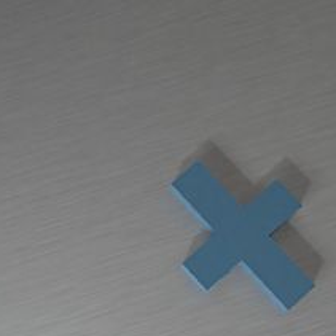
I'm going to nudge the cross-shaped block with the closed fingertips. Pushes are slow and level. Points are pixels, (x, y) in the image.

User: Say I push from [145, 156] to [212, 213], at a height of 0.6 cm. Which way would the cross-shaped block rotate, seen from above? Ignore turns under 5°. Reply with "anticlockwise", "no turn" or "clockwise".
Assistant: no turn
